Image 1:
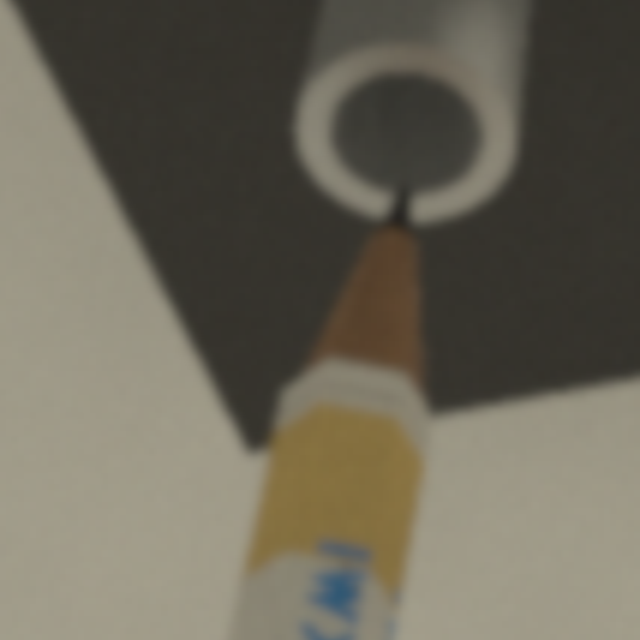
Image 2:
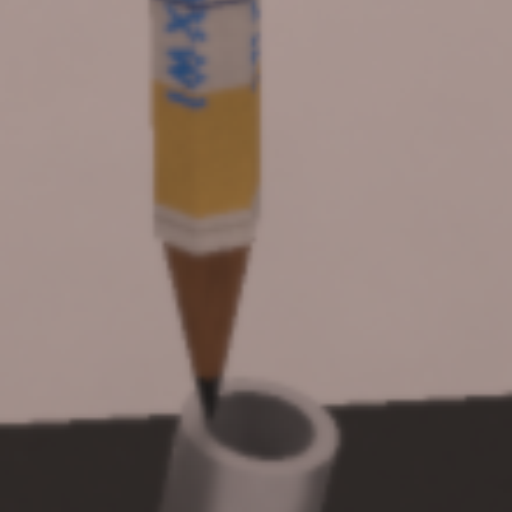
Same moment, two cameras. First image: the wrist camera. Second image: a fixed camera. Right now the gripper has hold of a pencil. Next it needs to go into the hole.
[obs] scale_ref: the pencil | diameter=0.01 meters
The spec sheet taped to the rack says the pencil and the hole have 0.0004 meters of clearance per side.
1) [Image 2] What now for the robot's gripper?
Swing the pencil's back end 11° to the right and 2° toward the viewer, pivoting on its leading end. Move the pencil 4.8 mm to the right. Then guide it straight in.
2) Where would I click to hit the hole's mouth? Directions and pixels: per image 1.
[406, 134]
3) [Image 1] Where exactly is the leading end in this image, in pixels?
[404, 192]
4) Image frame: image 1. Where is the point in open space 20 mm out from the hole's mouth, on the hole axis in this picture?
[377, 315]
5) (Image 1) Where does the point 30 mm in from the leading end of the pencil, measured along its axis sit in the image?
[331, 537]
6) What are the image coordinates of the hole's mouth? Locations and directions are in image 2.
[259, 425]
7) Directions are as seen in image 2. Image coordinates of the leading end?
[208, 415]
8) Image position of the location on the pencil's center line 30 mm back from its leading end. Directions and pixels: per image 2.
[206, 116]
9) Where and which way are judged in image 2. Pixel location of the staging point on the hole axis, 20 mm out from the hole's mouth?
[301, 242]
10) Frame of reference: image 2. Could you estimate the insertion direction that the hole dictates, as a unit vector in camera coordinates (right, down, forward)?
[-0.13, 0.68, 0.72]
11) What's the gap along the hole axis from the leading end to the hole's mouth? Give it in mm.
0.2 mm
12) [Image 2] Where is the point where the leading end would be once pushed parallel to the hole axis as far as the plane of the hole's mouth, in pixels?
[208, 417]
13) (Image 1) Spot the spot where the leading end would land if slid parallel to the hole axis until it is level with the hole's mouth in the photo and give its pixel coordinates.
[404, 190]
